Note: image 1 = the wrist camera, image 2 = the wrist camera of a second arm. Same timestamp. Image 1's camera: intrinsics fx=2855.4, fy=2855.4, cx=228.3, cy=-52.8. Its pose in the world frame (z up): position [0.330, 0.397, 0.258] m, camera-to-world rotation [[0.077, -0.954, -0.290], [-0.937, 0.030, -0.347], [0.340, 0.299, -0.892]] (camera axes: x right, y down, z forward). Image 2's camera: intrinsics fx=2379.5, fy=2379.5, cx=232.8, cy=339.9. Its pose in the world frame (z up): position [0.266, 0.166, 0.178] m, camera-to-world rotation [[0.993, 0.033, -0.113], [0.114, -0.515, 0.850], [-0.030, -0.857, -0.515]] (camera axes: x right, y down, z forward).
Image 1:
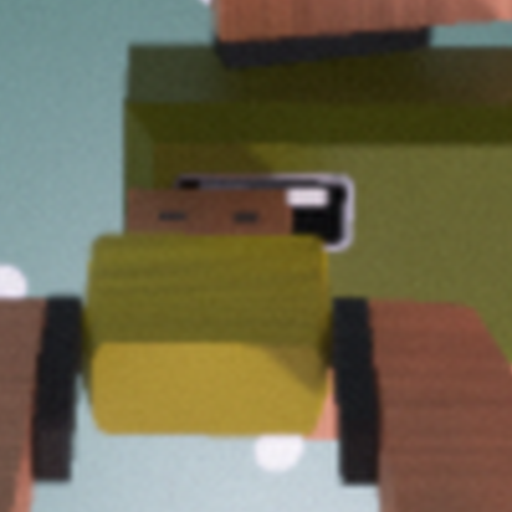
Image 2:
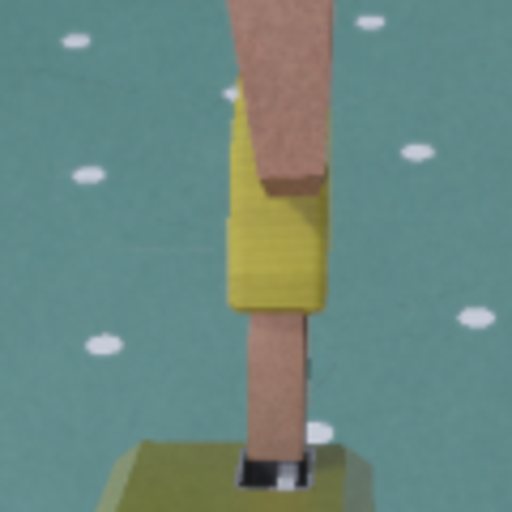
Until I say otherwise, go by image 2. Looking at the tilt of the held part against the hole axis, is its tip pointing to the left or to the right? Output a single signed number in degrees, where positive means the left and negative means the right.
0
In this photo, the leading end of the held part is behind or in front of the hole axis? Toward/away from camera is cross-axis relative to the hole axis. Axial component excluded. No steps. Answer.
Behind
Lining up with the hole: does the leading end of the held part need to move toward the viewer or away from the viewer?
Toward
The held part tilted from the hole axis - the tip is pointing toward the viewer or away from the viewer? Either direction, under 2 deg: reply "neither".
neither
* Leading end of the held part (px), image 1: x=209, y=215
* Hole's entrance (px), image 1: x=262, y=211
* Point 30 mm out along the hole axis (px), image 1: x=268, y=387
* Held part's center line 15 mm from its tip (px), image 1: x=207, y=297
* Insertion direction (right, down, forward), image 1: [0.00, -0.29, 0.96]
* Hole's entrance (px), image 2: x=275, y=468
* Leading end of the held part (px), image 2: x=278, y=443
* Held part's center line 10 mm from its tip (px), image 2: x=280, y=321
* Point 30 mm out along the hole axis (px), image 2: x=281, y=85
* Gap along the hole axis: 1.0 mm
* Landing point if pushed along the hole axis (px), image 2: x=278, y=455
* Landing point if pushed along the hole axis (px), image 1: x=209, y=210
